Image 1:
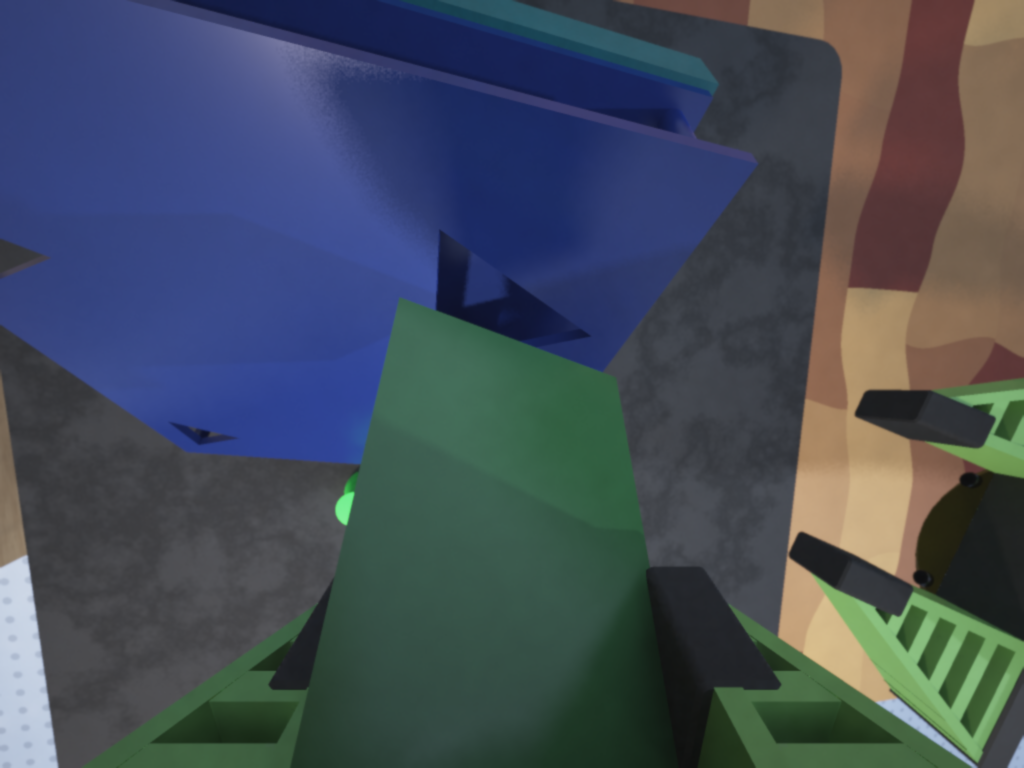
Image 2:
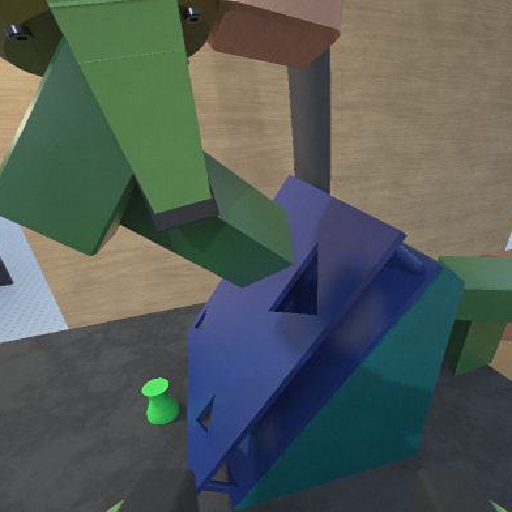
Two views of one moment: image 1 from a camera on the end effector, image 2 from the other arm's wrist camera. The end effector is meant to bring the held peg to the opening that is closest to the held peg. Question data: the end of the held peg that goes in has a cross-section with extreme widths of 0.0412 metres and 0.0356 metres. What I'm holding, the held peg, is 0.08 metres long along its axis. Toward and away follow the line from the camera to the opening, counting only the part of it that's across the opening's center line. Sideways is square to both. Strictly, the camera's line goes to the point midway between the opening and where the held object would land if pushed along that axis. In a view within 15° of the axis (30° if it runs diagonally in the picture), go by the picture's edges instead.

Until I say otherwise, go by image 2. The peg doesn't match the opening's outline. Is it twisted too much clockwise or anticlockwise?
anticlockwise
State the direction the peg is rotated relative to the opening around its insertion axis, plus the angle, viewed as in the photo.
counterclockwise, 12°
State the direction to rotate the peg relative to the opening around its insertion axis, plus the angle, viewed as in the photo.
clockwise, 12°
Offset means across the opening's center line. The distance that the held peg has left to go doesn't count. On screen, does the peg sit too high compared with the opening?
Yes
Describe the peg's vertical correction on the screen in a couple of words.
Move it down
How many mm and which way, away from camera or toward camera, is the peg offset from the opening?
1.2 mm toward the camera.
